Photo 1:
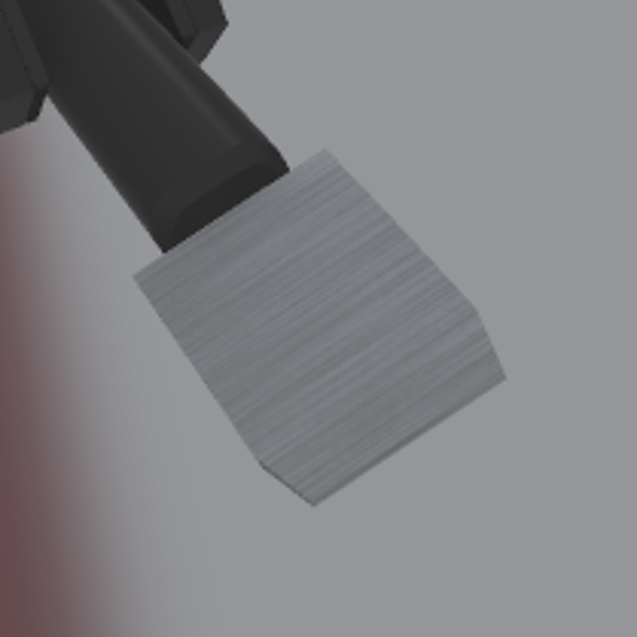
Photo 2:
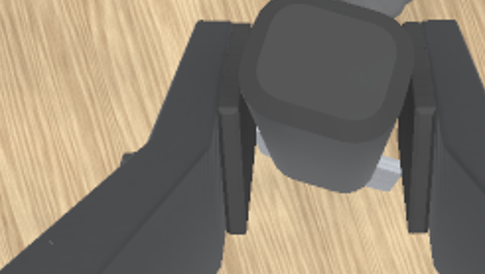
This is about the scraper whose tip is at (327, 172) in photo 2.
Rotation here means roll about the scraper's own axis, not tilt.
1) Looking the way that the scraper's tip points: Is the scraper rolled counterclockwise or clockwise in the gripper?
Clockwise
